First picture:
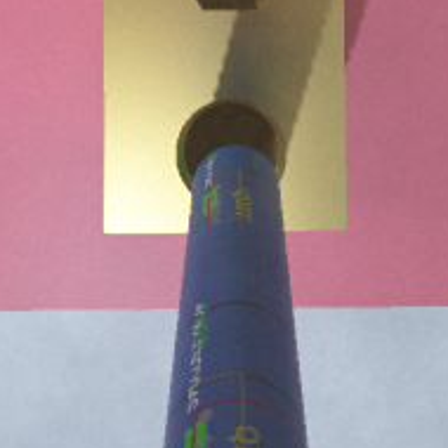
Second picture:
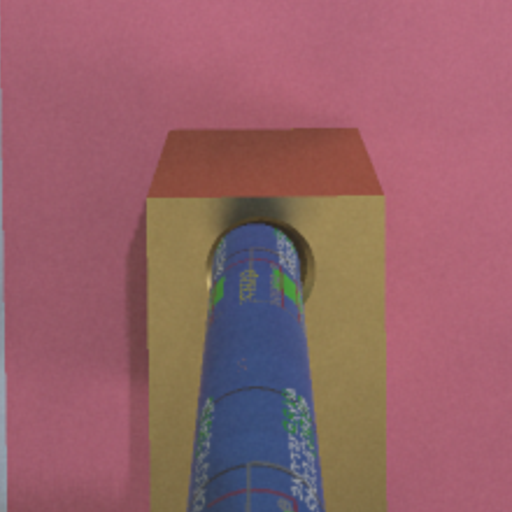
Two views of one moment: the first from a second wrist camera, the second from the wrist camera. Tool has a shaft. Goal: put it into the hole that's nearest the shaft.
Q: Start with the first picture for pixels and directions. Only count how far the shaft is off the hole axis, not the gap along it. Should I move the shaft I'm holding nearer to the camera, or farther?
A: I should move it nearer.

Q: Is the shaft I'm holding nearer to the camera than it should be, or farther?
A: It's farther than it should be.

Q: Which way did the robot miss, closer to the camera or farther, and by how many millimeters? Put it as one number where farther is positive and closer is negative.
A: +5.0 mm

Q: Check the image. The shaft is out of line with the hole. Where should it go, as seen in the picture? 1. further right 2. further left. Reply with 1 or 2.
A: 2
